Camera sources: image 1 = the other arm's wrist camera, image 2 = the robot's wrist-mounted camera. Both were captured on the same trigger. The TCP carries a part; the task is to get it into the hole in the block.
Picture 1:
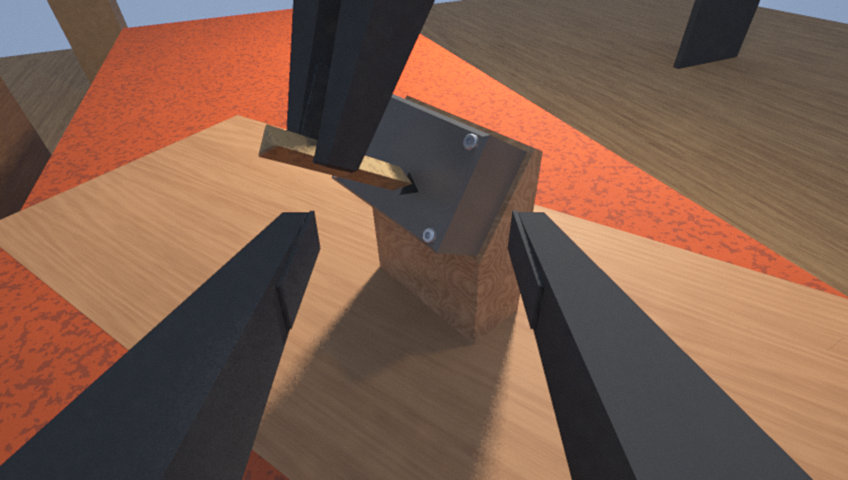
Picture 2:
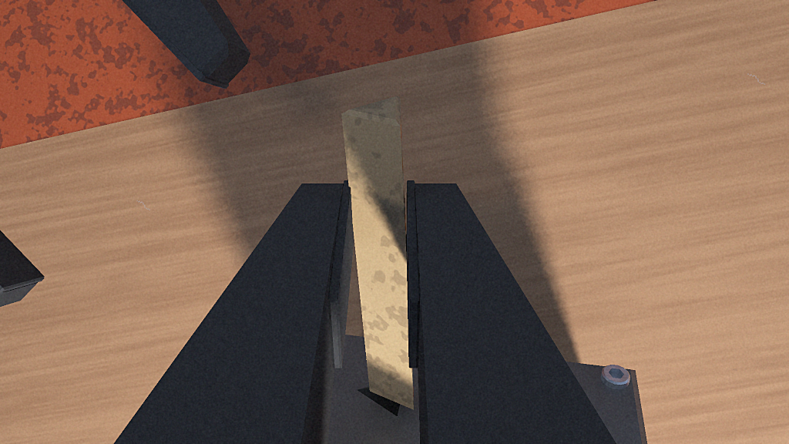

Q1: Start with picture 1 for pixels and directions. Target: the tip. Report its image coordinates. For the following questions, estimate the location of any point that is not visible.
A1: (402, 180)

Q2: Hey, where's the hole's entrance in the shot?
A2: (408, 186)

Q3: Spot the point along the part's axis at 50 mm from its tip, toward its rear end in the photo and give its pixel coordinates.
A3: (311, 154)

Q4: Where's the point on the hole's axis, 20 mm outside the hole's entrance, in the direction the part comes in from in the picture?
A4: (376, 178)

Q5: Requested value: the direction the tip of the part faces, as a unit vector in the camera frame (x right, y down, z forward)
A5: [0.60, 0.08, 0.79]

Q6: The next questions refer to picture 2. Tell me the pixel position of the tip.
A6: (398, 392)

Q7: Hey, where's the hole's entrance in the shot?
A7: (386, 393)

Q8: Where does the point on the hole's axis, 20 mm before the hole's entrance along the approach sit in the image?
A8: (385, 326)

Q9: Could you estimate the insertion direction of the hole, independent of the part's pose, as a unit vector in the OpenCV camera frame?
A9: [0.00, 0.84, 0.55]

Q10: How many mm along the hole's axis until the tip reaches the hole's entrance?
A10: 2.2 mm

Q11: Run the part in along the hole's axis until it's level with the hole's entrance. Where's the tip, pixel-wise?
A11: (398, 399)

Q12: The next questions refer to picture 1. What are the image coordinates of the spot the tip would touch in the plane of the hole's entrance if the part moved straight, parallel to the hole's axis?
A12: (405, 181)

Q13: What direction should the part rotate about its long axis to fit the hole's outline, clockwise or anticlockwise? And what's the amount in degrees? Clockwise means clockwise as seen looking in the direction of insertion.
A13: Clockwise, 10°

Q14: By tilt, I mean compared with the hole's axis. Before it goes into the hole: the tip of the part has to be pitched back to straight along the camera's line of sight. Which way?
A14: Toward the lens

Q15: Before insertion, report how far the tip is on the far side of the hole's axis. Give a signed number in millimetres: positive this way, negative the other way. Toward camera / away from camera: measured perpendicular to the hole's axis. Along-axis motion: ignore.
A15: 2.6

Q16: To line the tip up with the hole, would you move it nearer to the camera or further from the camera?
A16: Nearer

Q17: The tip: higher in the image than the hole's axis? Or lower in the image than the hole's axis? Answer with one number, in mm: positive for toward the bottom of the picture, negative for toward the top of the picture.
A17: -1.7

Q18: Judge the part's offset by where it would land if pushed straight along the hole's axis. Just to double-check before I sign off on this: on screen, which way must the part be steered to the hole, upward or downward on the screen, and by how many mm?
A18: Downward, 1.7 mm

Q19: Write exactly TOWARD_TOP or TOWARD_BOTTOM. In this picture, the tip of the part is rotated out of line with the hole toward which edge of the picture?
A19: TOWARD_BOTTOM

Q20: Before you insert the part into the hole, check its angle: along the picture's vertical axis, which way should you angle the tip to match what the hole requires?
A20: Up

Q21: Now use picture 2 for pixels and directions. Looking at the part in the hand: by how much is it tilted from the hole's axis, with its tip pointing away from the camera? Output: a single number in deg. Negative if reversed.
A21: 2

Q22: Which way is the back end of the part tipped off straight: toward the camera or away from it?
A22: The back end is tipped toward the camera.
